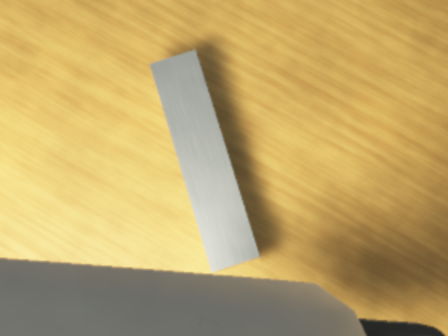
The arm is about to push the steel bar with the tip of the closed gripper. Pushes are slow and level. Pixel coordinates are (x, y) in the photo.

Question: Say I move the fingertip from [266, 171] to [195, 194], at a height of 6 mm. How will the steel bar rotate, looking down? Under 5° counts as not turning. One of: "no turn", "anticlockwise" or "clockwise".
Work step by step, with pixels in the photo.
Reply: In the photo, it goes mostly left.
The center of mass is at [205, 161].
The push's line passes below the center of mass.
Pushing left, below the center of mass, turns it clockwise.
Answer: clockwise
